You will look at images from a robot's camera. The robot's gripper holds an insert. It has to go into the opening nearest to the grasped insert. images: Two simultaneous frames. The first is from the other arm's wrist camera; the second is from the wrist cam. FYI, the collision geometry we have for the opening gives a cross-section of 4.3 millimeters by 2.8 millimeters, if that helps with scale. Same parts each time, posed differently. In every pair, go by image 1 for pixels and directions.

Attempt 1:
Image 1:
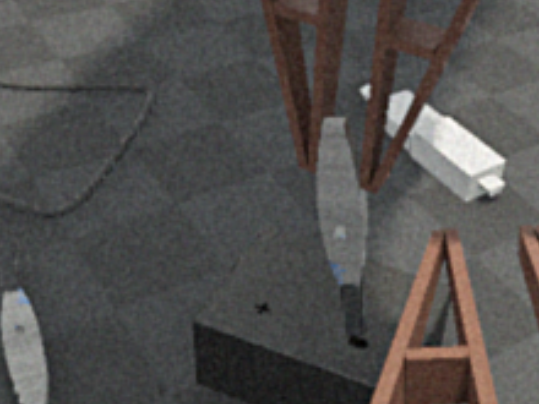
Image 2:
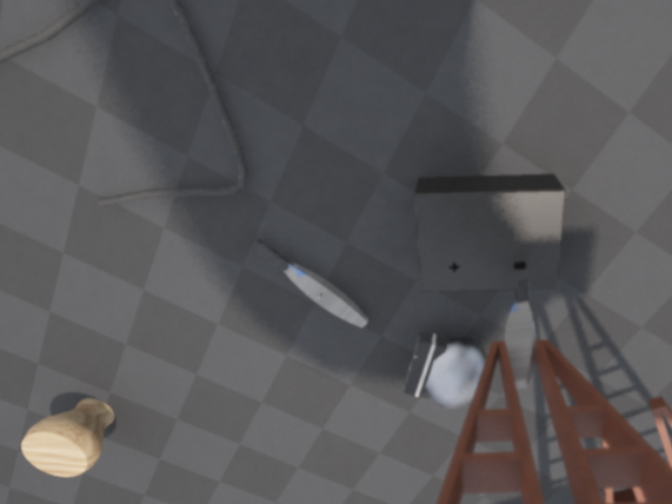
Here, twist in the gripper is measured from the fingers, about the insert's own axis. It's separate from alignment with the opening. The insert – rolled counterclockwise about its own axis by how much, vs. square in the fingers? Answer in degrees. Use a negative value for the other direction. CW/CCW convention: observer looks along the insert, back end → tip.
+14
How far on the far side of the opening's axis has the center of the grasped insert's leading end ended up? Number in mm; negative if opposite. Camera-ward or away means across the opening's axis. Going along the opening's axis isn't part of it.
-3.0
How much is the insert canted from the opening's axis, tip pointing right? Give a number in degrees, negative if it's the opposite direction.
+8
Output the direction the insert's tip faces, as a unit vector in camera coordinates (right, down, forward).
[0.06, 0.77, 0.63]

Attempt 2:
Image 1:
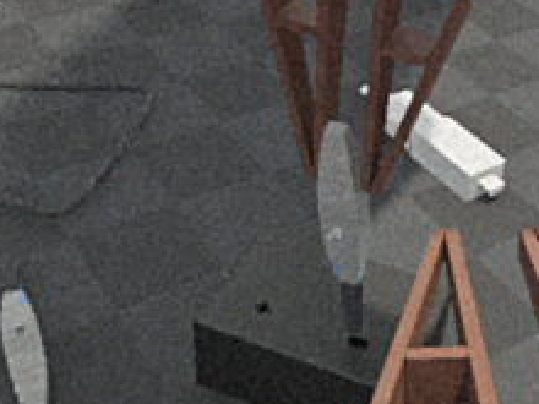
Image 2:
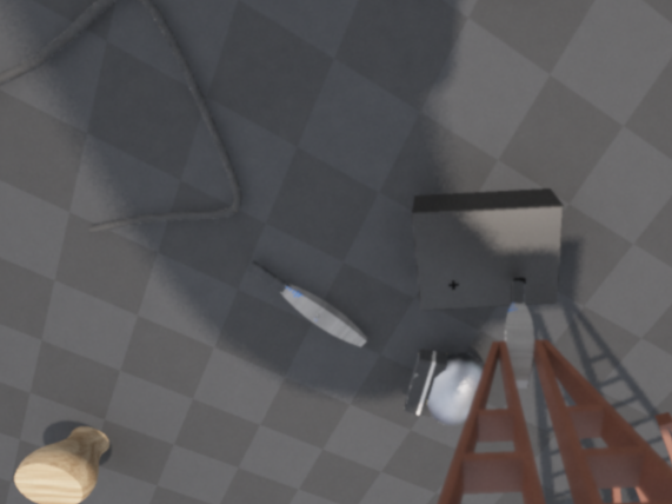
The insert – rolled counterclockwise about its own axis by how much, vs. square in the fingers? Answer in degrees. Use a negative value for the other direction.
0
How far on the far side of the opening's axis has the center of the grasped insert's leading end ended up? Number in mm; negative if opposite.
+0.7
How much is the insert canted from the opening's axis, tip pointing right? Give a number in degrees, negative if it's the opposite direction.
+8
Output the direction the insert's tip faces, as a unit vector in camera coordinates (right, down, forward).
[0.05, 0.77, 0.63]

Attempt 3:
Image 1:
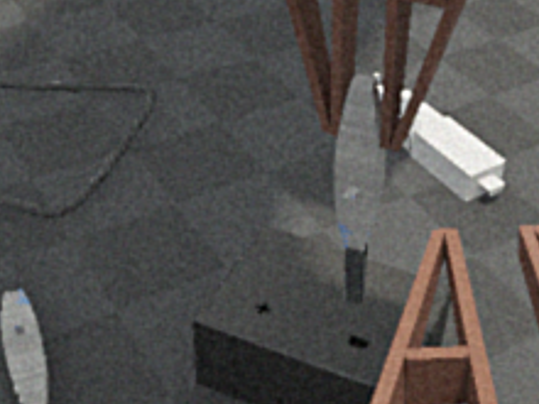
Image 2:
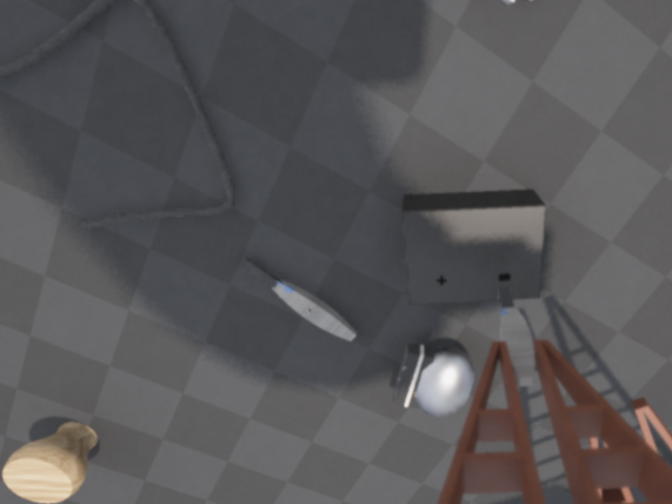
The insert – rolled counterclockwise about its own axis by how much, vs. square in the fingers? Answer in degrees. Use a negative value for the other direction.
+2
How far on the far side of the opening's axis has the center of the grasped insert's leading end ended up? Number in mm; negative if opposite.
+1.0
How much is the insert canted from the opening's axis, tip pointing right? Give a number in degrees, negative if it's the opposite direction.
+2
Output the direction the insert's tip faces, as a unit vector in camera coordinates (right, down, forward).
[-0.05, 0.79, 0.61]

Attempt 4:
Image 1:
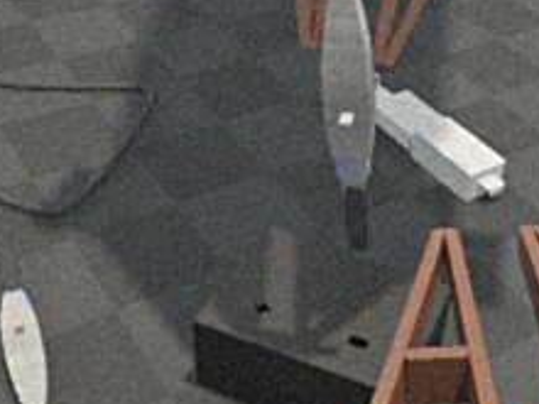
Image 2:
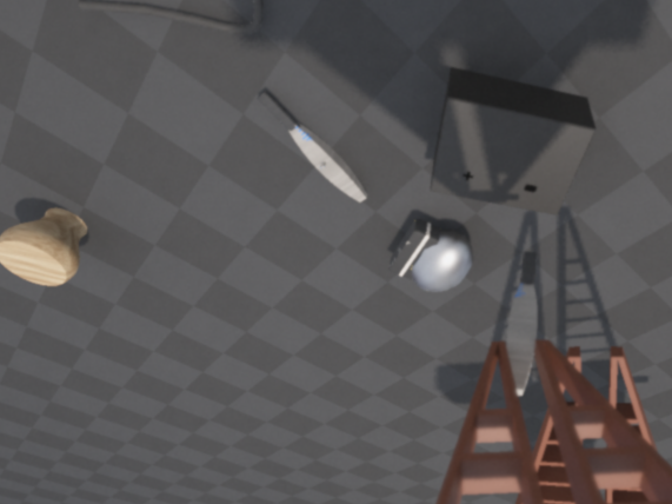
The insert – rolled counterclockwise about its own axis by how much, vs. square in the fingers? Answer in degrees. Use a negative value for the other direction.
+1
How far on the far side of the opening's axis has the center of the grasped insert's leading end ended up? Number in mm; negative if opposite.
-3.2
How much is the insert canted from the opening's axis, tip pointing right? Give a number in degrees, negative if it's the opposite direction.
+7
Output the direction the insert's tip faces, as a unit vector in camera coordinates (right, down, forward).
[0.04, 0.79, 0.61]

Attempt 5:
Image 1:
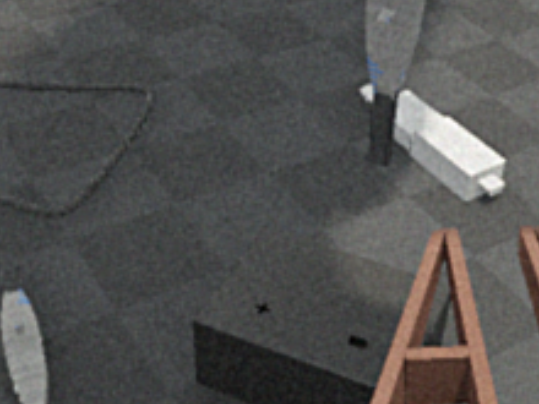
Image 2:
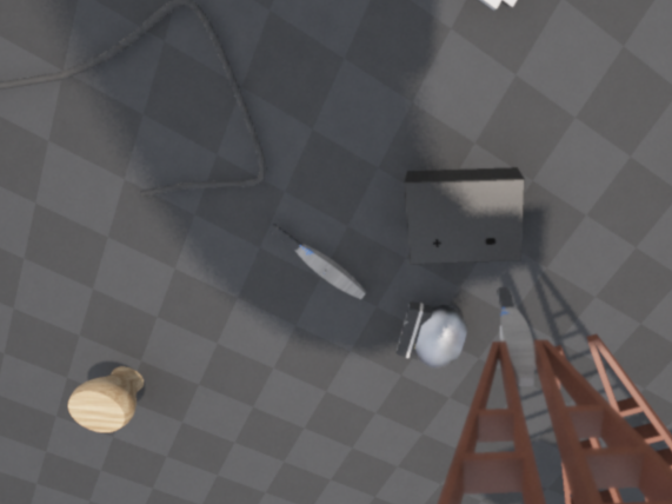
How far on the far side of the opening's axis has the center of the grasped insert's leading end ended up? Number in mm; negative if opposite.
0.0
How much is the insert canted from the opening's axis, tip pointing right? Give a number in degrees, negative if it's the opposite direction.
0
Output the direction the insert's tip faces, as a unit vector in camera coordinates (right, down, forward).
[-0.09, 0.78, 0.63]

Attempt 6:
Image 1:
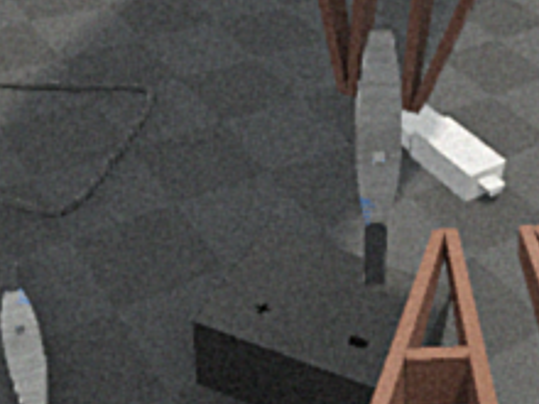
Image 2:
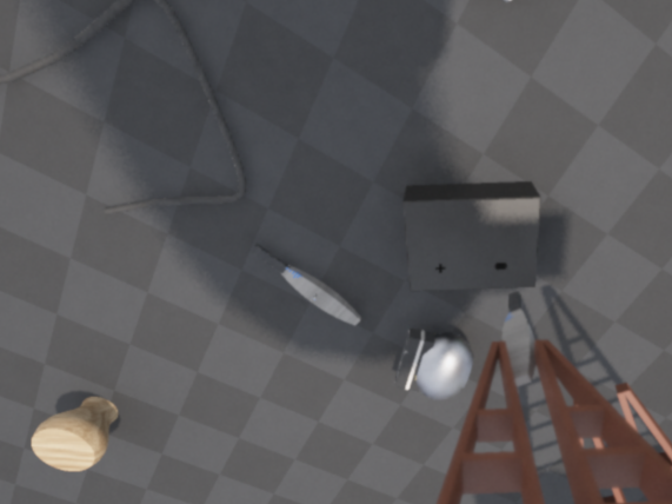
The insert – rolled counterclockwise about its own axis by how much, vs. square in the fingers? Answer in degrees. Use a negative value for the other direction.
+23
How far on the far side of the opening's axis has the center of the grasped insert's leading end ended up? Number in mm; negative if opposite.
-2.2
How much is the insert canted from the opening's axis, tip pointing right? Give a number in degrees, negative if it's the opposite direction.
+4
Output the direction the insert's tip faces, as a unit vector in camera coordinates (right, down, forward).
[-0.02, 0.83, 0.55]
